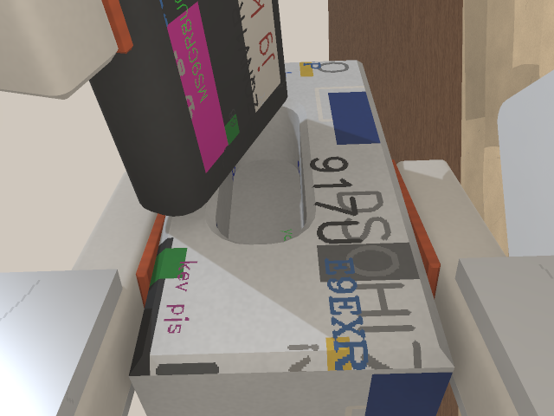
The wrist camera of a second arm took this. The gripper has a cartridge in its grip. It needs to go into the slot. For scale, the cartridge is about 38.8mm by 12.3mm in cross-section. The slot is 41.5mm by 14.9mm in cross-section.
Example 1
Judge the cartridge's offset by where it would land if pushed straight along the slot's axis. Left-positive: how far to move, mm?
-7.1 mm

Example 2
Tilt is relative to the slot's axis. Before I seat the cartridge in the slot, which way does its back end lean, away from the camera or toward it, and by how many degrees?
Toward the camera, by 2.0 degrees.

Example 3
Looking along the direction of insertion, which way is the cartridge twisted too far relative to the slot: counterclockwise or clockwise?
clockwise

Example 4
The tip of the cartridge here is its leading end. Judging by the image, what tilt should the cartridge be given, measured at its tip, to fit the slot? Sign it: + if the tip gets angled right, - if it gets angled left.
-4.1°
